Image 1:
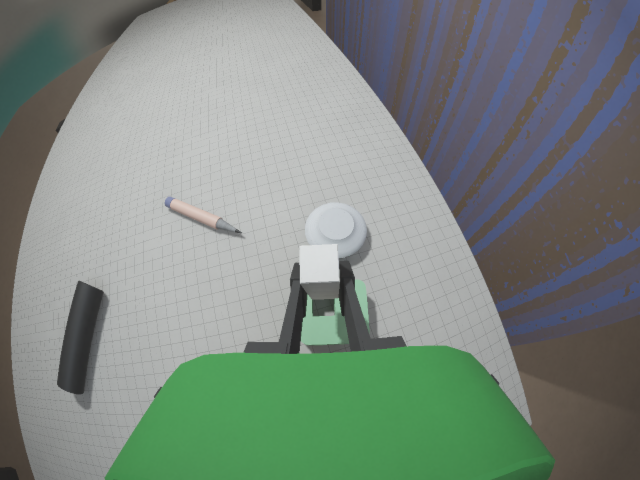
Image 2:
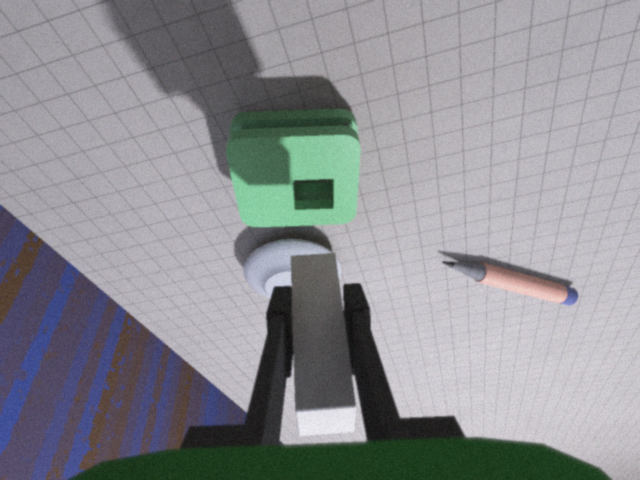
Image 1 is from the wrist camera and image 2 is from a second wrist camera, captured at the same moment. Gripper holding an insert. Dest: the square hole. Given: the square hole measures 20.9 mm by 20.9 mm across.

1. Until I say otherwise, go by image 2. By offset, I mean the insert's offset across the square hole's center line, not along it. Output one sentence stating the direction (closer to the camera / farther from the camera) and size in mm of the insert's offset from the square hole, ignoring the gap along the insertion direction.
The insert is 6.3 mm farther from the camera.

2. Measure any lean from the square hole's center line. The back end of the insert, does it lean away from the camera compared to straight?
No

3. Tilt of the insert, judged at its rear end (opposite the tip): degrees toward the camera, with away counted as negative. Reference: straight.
5°

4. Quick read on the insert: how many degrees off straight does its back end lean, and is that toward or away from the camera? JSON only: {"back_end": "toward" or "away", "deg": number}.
{"back_end": "toward", "deg": 5}

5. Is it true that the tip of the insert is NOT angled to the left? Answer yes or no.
no

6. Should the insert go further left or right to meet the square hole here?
right

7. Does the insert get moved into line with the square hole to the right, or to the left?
right

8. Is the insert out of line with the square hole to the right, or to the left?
left
